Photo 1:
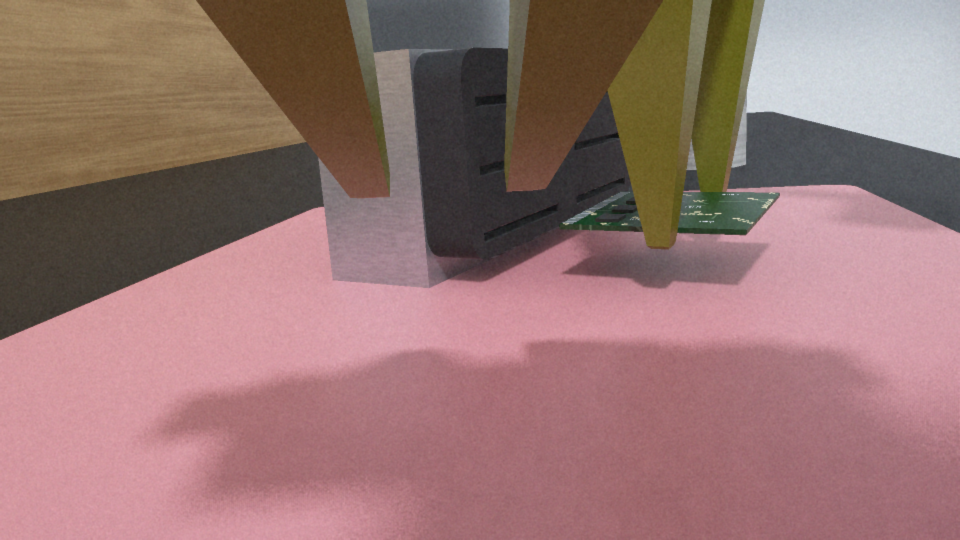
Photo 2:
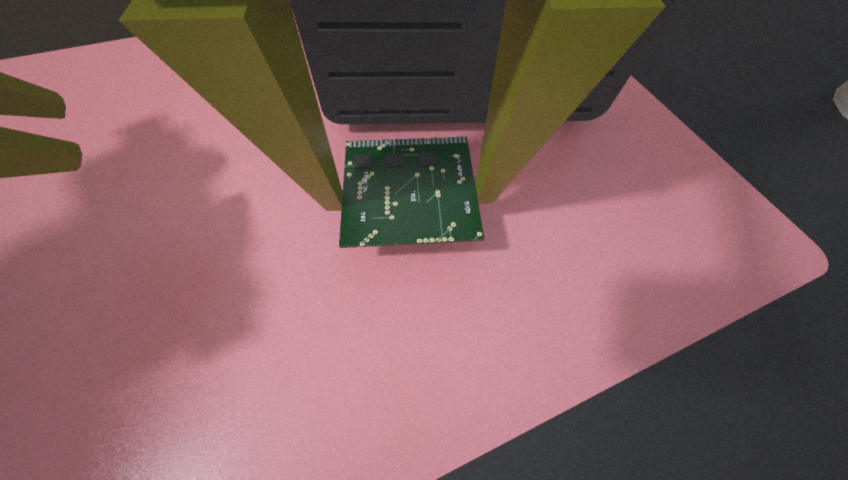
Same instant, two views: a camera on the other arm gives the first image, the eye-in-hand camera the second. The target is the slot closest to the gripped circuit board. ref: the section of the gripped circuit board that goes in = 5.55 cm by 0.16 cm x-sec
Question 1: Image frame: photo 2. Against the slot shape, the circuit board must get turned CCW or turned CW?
CW

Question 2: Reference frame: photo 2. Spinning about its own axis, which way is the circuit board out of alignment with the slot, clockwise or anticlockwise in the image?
It's out anticlockwise.

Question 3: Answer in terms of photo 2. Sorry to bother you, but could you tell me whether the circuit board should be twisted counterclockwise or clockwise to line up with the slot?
Clockwise

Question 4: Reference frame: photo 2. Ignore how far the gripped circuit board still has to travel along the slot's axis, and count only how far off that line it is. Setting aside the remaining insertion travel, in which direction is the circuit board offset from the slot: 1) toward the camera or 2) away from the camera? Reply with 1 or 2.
1

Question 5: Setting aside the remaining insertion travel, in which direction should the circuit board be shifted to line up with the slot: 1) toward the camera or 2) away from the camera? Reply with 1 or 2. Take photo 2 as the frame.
2

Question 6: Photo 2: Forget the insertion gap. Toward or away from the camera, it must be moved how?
Away from the camera

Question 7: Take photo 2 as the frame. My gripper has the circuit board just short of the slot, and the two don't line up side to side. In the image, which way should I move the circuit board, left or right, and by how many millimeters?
Left, 5.1 mm

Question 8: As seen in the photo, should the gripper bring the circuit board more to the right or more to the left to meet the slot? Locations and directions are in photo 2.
It should bring it more to the left.

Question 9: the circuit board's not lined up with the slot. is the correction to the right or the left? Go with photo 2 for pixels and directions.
to the left
